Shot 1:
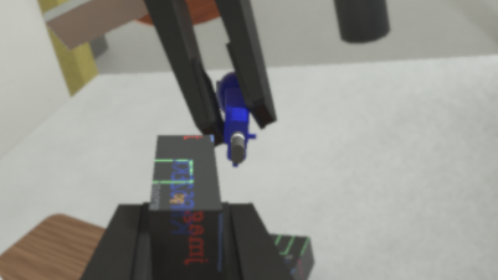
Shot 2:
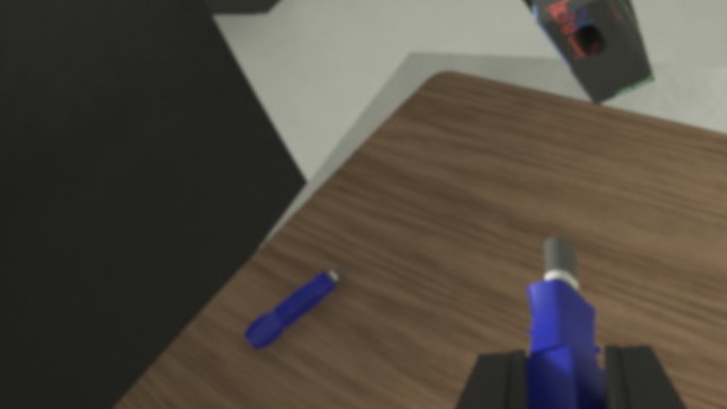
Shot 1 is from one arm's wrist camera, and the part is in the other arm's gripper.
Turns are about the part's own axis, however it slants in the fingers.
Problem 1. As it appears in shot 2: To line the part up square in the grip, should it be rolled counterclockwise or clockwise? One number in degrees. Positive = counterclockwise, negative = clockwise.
-27
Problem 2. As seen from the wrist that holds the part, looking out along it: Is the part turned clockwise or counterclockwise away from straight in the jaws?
Counterclockwise
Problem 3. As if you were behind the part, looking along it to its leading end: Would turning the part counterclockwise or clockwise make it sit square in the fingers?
Clockwise
